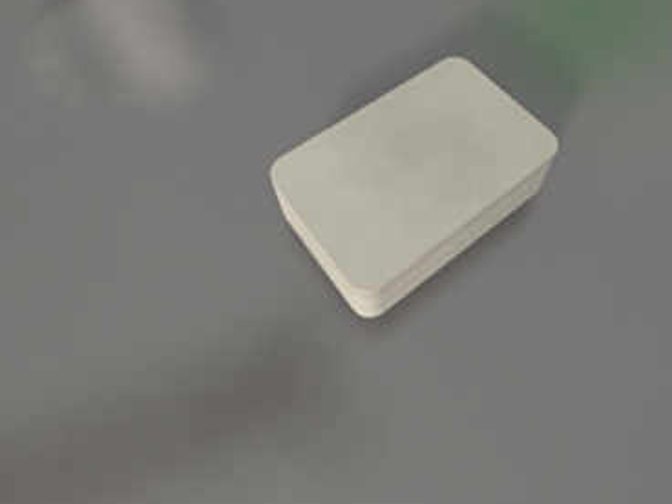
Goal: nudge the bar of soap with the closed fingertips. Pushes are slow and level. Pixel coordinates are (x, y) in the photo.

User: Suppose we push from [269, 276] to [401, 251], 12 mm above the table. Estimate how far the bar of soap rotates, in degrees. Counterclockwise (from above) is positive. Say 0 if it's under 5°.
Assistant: 21
